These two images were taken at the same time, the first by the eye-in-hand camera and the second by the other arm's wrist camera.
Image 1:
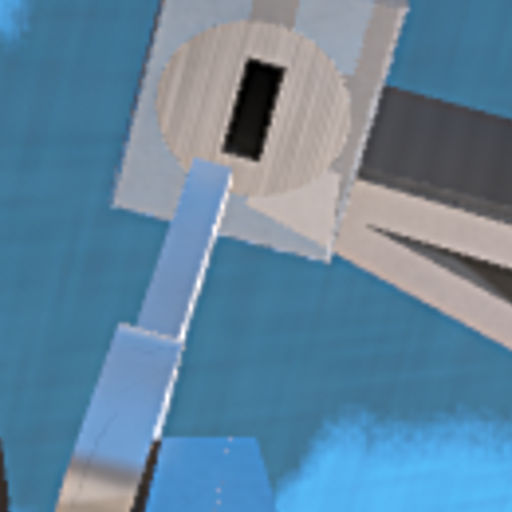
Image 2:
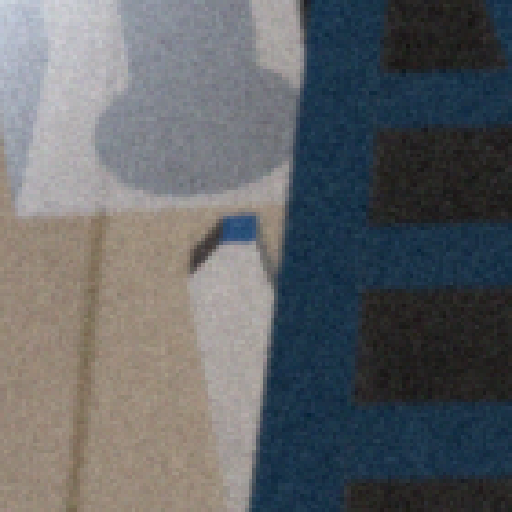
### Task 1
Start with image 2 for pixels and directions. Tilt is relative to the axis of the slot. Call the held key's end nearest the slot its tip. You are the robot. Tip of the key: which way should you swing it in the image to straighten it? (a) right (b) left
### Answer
a
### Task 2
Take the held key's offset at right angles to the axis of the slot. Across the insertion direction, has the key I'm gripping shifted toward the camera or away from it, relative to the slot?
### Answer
It has shifted away from the camera.
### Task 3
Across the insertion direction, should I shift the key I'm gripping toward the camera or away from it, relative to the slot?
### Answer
I should shift it toward the camera.
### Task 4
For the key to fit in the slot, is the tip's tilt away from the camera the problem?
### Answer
No
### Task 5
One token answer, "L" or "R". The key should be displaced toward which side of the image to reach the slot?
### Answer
L
